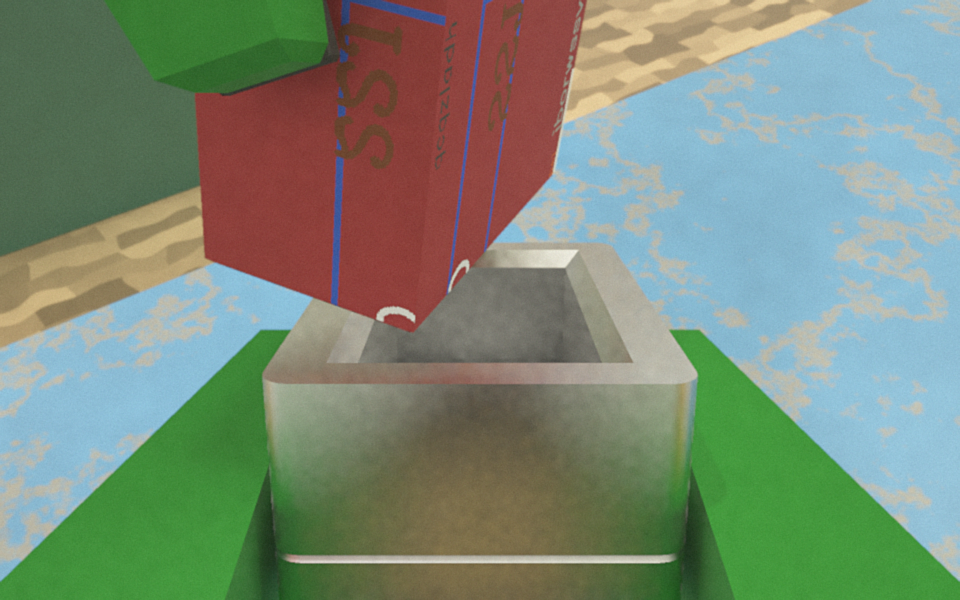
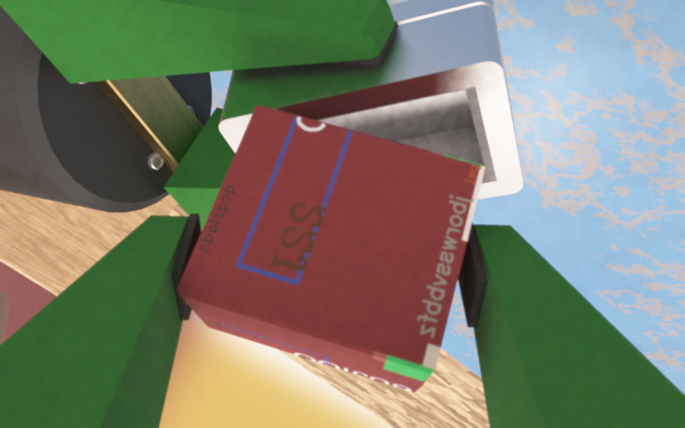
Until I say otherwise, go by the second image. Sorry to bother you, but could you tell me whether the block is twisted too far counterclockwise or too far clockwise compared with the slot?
Clockwise
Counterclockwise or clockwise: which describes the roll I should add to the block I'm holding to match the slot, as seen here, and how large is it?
Counterclockwise, 22°.
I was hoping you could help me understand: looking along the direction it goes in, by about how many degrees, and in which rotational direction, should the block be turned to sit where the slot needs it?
22° counterclockwise
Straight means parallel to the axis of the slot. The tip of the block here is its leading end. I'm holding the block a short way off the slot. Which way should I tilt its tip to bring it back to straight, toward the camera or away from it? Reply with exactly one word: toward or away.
away
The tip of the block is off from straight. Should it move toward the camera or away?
away
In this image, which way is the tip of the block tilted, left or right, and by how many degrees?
Right, 14 degrees
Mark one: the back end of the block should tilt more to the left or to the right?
right
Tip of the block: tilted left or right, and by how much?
Right by 14°
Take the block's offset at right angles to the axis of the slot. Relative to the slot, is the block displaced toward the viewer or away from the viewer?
Toward the viewer
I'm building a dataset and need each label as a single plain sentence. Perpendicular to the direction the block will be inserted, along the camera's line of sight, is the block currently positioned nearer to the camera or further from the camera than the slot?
It is positioned nearer to the camera.
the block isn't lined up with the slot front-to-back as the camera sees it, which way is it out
forward, toward the camera
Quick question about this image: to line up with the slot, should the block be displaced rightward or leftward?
It should be displaced rightward.
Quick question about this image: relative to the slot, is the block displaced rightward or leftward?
It's displaced leftward.
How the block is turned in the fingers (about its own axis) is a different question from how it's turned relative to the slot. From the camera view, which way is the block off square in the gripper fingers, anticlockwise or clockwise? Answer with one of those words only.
anticlockwise
